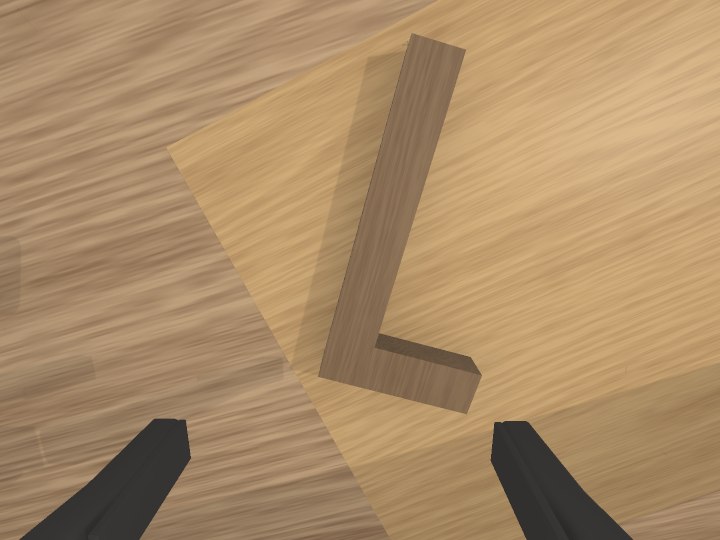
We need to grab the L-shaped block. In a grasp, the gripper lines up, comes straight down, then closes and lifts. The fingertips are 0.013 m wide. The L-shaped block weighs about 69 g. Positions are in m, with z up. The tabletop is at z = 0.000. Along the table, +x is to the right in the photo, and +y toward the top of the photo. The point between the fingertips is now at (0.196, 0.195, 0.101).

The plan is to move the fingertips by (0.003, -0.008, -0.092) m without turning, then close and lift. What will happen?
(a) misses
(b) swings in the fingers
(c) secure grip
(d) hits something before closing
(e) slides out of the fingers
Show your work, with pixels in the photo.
Open fingertips: (276, 334) and (438, 335)
Their height above the table: 0.009 m
Way in: clear.
The fingers overlap it by 0.011 m from their tips.
Width at the pads: 0.029 m
Once gripped, the pads press on it about 15° from head-on.
Weight: about 69 g
Center of mass: (392, 268), 0.043 m horizontally from the middle of where it's gripped
The pads can hold that.
Answer: c
